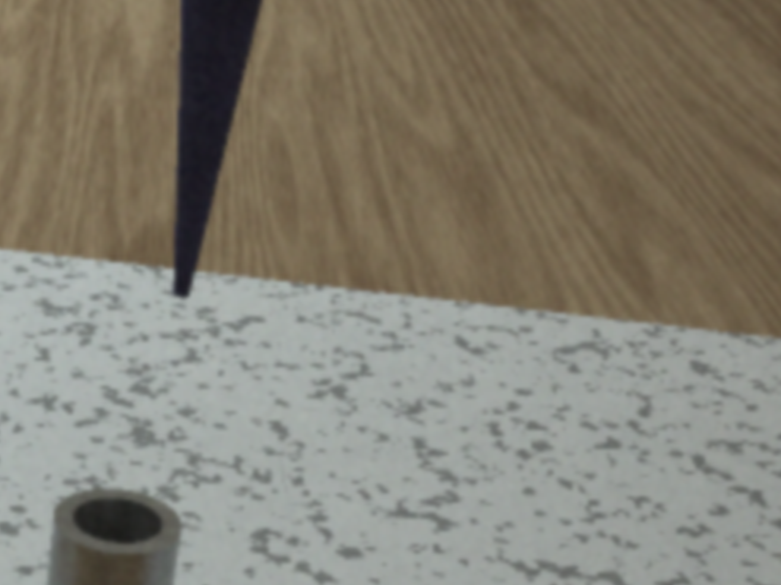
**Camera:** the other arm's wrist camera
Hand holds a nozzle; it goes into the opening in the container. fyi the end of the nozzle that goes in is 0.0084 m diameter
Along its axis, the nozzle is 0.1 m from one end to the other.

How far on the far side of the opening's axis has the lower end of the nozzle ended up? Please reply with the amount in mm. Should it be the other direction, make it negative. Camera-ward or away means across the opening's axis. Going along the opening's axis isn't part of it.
10.8
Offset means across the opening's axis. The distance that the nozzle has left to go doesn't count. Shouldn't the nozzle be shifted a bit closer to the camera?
Yes
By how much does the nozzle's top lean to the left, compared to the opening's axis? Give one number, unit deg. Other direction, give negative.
0.0
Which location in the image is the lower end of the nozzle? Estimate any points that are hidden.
(181, 294)
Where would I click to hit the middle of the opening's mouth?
(117, 520)
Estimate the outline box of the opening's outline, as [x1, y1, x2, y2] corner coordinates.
[72, 497, 162, 543]
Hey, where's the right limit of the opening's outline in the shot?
(162, 525)
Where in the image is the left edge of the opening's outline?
(72, 514)
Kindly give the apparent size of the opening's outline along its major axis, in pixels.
91 px
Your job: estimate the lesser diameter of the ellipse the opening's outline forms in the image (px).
45 px
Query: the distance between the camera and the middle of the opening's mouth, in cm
17.3 cm
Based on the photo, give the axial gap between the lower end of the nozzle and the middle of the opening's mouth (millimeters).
20.2 mm
